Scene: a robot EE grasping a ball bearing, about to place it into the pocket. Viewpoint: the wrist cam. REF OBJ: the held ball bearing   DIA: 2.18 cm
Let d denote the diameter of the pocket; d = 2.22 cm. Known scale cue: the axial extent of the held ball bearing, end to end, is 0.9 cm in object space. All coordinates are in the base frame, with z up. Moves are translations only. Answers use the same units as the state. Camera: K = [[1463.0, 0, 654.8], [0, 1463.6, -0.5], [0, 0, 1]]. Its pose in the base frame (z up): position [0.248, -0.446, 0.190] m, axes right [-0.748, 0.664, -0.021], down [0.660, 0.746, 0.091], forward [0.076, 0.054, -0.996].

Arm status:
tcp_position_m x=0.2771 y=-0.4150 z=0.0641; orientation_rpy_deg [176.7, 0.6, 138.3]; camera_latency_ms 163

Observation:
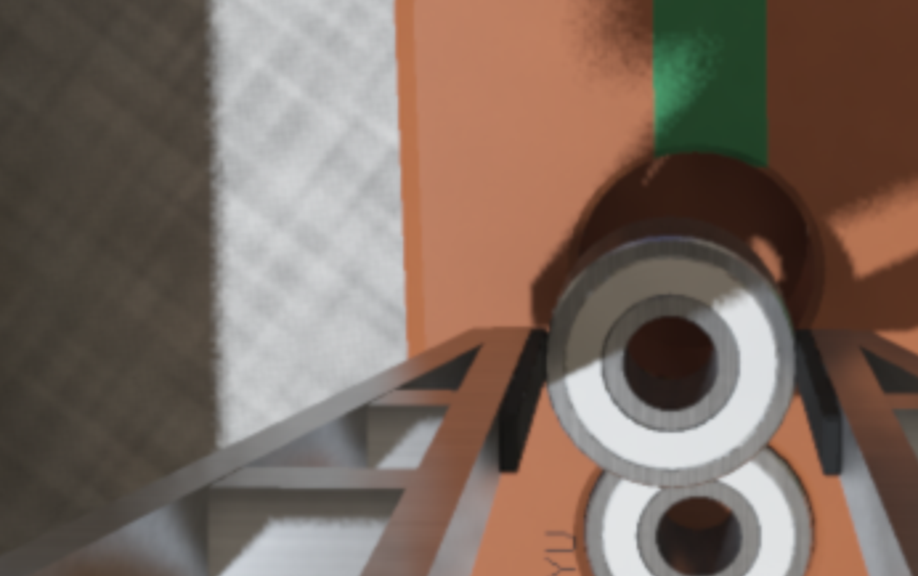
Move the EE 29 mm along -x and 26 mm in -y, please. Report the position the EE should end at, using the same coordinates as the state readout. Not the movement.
x=0.2481 y=-0.4410 z=0.0641
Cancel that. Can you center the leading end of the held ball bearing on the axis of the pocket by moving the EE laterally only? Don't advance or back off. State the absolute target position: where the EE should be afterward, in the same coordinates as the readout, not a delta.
x=0.2718 y=-0.4175 z=0.0643
